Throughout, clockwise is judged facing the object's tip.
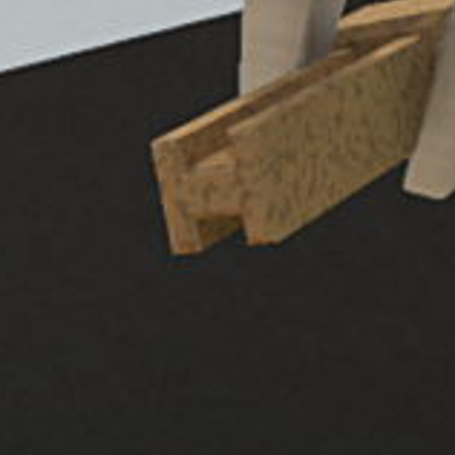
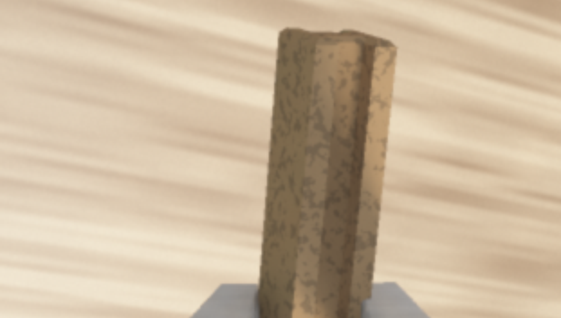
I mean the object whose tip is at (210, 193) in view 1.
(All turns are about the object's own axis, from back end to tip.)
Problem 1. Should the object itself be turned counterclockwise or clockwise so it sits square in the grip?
Clockwise

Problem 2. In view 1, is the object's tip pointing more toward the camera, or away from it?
Toward
